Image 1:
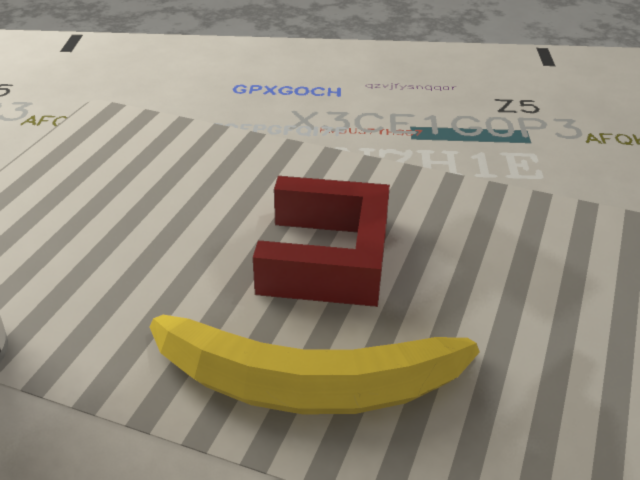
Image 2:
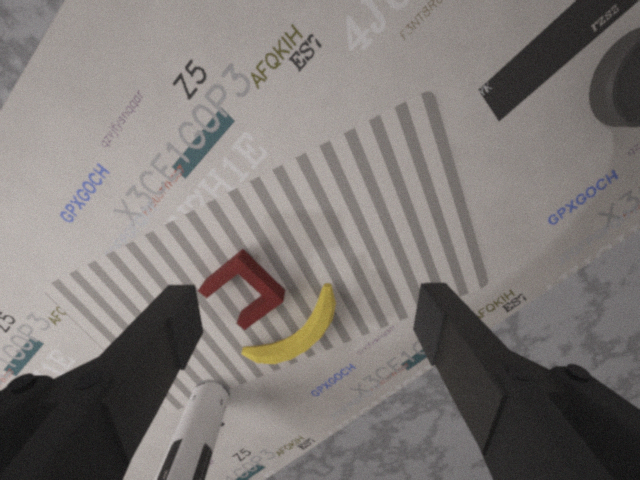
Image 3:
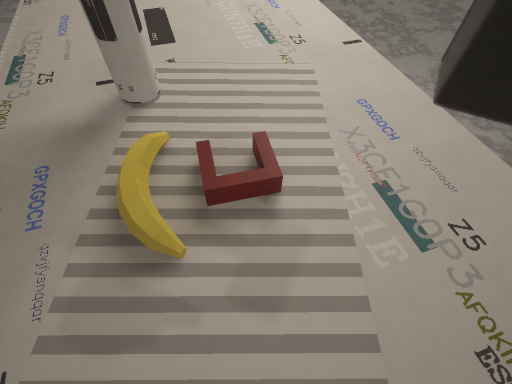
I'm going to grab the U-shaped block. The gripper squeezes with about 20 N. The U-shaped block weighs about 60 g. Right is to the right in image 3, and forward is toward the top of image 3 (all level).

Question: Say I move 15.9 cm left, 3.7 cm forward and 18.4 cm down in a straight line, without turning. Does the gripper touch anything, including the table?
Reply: No.
